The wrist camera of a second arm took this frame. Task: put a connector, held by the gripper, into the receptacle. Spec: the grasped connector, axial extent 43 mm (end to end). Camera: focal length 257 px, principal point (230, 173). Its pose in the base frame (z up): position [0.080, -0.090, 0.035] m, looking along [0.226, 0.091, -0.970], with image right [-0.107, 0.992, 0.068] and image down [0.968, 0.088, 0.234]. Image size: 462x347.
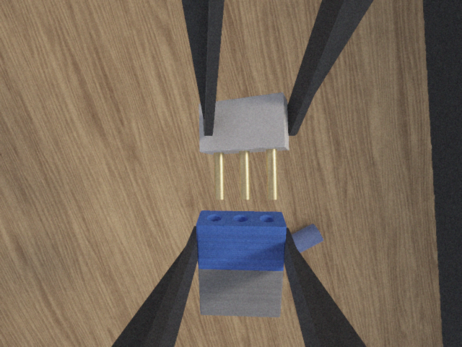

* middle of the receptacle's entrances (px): (241, 218)
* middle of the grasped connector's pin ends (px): (245, 199)
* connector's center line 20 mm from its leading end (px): (244, 153)
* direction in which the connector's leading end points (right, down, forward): [0.02, 1.00, -0.03]
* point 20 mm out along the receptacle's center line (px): (241, 175)
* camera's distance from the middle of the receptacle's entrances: 11.8 cm
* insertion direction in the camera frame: [0.00, 0.96, 0.29]
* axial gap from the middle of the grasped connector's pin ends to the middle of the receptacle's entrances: 9.7 mm
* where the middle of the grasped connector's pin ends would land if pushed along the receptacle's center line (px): (245, 219)
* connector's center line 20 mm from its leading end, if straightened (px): (246, 154)
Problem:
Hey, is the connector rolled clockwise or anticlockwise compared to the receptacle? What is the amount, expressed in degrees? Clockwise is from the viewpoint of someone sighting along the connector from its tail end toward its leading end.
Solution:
17.0° clockwise
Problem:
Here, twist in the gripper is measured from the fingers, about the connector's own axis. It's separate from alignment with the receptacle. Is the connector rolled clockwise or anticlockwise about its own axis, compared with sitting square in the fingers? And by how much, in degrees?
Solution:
29.3° clockwise
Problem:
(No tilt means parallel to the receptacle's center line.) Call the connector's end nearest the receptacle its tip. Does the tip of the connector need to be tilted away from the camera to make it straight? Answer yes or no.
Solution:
yes
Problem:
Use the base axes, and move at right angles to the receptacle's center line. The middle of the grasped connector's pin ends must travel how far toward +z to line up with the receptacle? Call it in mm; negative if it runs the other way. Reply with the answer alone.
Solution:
-1.4
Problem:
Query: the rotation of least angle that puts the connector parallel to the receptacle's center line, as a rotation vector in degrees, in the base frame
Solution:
[-2, 19, 0]
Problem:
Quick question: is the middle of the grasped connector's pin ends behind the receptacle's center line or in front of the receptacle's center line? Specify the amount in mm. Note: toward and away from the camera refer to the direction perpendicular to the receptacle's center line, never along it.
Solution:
1.1 mm in front
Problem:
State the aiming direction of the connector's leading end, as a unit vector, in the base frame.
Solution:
[0.96, 0.11, 0.27]
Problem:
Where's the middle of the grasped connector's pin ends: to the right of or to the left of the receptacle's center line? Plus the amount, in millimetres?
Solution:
1.8 mm right
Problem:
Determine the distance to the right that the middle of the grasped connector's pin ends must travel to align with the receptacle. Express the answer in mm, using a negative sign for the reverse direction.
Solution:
-1.8
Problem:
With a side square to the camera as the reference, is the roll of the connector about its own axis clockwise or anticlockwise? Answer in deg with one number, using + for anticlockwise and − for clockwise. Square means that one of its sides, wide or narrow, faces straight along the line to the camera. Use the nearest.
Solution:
-16.6
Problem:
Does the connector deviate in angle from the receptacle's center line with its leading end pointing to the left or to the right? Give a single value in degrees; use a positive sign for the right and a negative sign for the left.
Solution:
2.1
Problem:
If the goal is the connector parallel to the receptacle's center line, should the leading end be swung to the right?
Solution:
no
